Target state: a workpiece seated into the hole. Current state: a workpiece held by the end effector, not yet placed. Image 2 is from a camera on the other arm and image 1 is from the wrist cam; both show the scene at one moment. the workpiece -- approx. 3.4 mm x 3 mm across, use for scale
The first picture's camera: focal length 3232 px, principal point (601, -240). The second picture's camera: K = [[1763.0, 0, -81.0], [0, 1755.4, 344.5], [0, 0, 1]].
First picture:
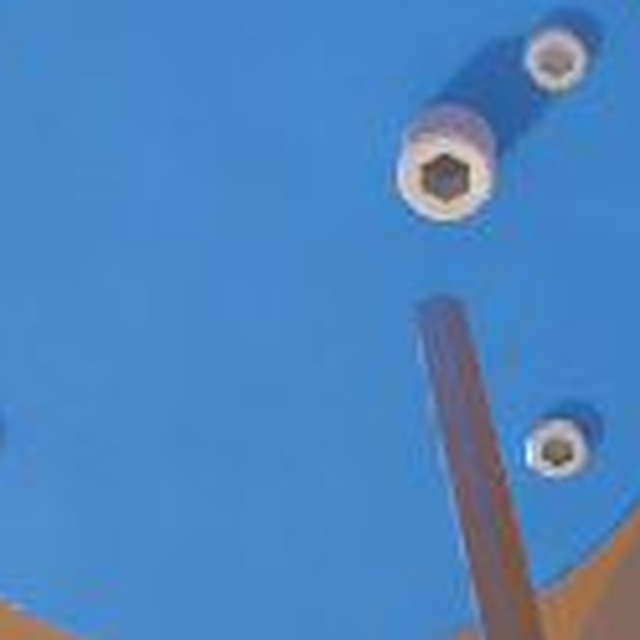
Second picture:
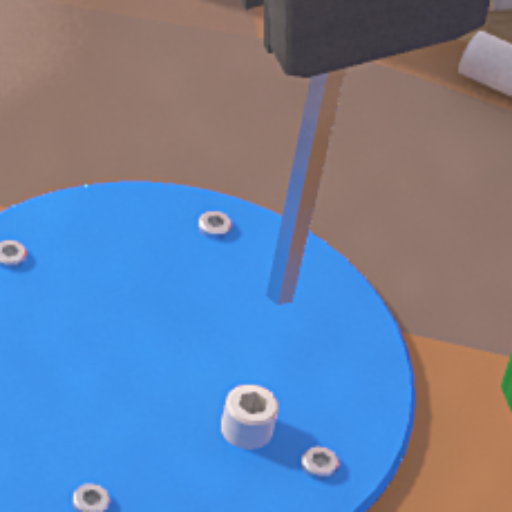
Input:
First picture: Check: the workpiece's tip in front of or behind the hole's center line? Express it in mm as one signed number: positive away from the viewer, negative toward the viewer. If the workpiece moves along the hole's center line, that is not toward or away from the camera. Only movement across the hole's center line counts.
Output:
0.2
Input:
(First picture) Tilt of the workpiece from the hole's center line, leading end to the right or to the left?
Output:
Left
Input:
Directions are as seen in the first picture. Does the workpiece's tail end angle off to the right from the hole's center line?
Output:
Yes
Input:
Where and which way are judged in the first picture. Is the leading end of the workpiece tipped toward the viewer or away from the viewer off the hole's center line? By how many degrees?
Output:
Toward, 5 degrees
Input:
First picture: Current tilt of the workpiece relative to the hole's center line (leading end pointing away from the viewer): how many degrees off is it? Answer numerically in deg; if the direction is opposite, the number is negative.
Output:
-5
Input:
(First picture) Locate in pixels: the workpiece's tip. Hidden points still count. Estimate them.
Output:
(438, 313)
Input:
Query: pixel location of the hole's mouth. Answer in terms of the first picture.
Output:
(445, 177)
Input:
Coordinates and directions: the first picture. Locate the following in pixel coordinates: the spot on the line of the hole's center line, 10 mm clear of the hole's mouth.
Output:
(438, 239)
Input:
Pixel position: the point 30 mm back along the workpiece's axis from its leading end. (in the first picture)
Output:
(507, 619)
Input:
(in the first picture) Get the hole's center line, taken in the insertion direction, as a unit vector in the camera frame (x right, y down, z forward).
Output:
[0.00, -0.26, 0.96]
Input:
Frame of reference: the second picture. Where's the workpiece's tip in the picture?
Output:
(280, 293)
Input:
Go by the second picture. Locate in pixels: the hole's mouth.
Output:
(253, 403)
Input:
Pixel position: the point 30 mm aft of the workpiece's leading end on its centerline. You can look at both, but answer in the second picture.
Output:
(315, 133)
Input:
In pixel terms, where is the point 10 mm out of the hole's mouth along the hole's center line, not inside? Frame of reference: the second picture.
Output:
(266, 349)
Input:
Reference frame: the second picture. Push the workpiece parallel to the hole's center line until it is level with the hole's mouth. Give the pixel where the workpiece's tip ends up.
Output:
(252, 406)
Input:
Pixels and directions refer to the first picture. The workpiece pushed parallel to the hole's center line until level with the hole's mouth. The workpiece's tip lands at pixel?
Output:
(453, 181)
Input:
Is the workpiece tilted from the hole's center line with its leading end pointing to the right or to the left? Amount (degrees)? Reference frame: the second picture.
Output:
Right, 1 degree
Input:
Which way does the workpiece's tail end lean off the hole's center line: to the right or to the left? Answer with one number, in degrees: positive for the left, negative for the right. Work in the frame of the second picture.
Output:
1
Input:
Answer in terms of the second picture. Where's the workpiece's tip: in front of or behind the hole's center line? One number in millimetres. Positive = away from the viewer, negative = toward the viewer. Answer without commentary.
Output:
-0.6
